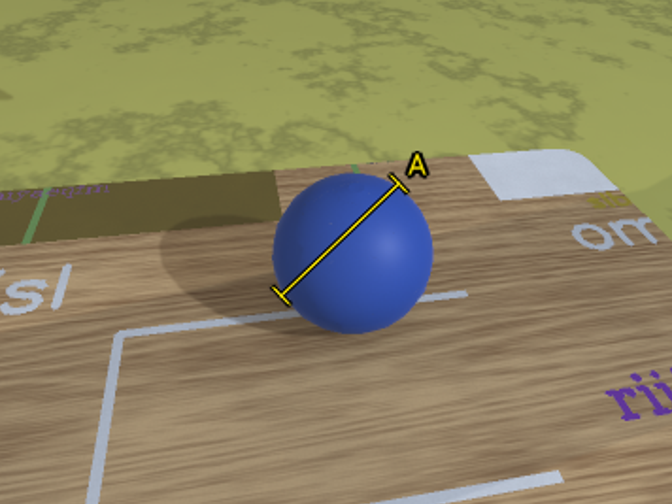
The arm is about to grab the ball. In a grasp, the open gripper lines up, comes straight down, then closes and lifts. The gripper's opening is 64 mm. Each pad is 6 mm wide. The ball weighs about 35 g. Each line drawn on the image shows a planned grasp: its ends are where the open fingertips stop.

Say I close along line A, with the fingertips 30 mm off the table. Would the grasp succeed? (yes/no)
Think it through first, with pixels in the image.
Open fingertips: [281, 295] and [398, 183]
Way in: clear.
The fingers overlap it by 18 mm from their tips.
Width at the pads: 45 mm
Once gripped, the pads press on it about 10° from head-on.
Weight: about 35 g
Center of mass: [352, 253], 3 mm horizontally from the middle of where it's gripped
The pads can hold that.
Answer: yes
